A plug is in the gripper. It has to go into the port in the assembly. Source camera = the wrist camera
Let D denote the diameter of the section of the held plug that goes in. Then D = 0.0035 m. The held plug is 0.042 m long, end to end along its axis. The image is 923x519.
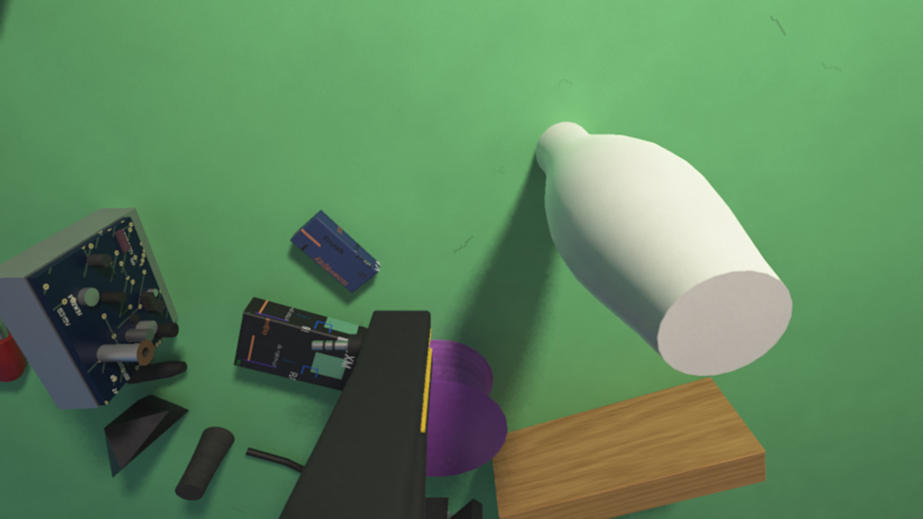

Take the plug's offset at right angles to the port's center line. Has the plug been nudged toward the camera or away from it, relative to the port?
Toward it
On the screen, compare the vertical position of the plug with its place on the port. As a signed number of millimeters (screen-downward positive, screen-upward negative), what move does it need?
+1 mm
